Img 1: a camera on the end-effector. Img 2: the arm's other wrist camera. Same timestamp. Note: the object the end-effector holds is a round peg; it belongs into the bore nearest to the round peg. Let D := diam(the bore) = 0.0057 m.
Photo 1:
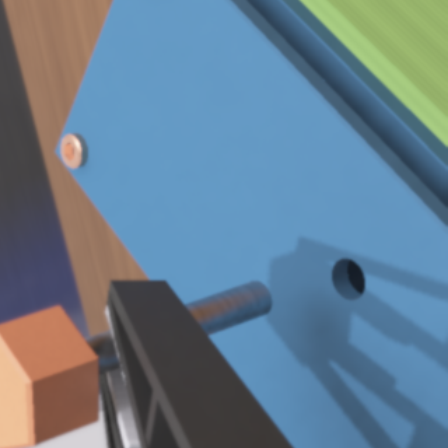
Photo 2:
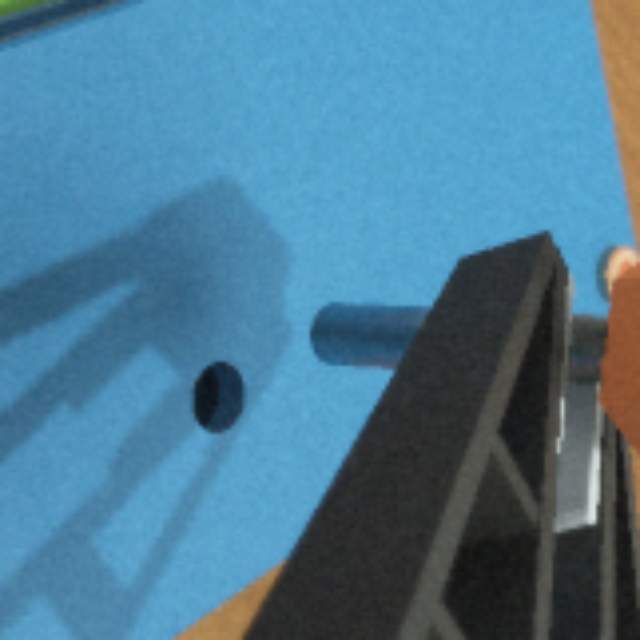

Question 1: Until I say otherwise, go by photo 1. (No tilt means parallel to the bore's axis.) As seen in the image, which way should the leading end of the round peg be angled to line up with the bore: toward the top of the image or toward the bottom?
bottom
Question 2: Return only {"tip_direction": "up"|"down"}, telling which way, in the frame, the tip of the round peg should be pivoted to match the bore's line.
{"tip_direction": "down"}
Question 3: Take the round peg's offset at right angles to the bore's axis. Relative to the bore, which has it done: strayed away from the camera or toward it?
away
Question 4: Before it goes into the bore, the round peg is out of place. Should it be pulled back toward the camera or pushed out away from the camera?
Pulled back
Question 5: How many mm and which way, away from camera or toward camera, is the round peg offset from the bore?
6 mm away from the camera.
